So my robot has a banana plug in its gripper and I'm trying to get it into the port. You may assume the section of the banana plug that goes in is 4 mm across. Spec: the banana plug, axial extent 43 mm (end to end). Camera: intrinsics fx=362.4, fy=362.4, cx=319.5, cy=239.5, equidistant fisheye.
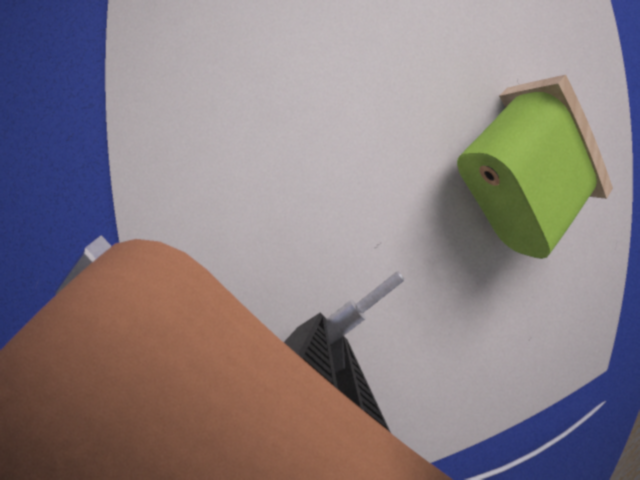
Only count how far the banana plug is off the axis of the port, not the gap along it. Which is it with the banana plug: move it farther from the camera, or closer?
Move it farther from the camera, 2 mm.
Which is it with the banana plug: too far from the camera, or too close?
Too close to the camera, 2 mm.
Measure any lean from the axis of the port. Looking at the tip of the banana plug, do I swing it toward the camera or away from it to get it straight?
Away
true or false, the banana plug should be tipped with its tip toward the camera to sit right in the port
false
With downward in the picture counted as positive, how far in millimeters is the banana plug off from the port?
+2 mm
